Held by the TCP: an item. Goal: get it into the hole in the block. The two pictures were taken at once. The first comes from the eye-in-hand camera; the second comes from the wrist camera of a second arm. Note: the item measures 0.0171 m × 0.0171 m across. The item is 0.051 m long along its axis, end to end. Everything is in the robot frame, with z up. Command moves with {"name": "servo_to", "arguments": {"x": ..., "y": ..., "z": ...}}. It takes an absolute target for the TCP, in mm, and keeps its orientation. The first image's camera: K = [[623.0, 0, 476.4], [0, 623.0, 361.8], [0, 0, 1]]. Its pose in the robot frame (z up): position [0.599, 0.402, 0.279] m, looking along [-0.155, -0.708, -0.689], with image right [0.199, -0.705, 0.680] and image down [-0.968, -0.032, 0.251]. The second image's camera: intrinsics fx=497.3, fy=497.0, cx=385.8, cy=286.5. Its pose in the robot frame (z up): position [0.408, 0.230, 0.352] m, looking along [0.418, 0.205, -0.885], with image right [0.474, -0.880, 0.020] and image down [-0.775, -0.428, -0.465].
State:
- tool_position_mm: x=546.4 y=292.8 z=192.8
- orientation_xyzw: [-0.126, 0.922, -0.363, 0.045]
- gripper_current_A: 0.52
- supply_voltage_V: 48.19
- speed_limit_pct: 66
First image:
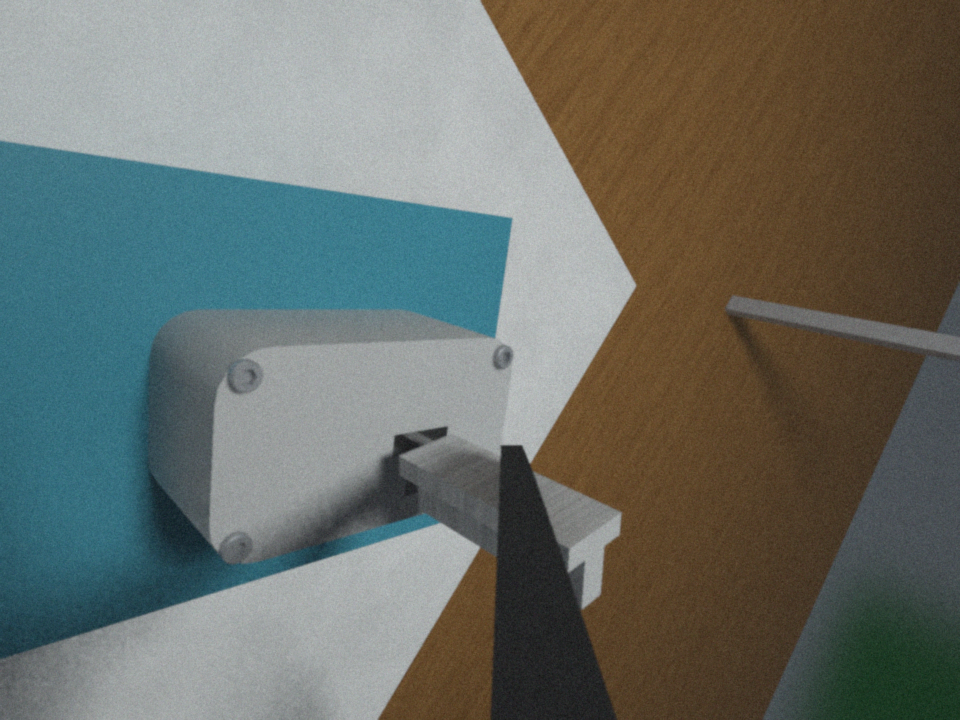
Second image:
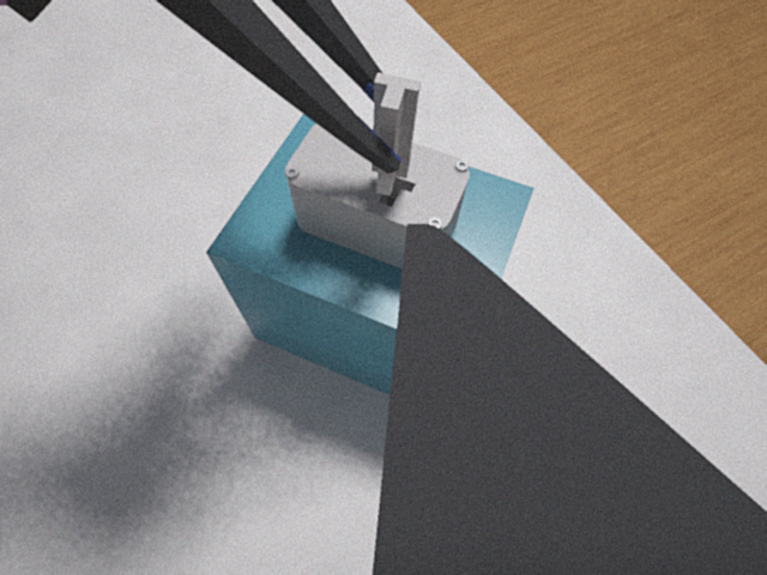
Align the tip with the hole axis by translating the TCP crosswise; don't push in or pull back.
{"name": "servo_to", "arguments": {"x": 546.8, "y": 290.2, "z": 192.8}}

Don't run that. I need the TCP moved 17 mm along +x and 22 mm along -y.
{"name": "servo_to", "arguments": {"x": 563.4, "y": 270.8, "z": 192.8}}
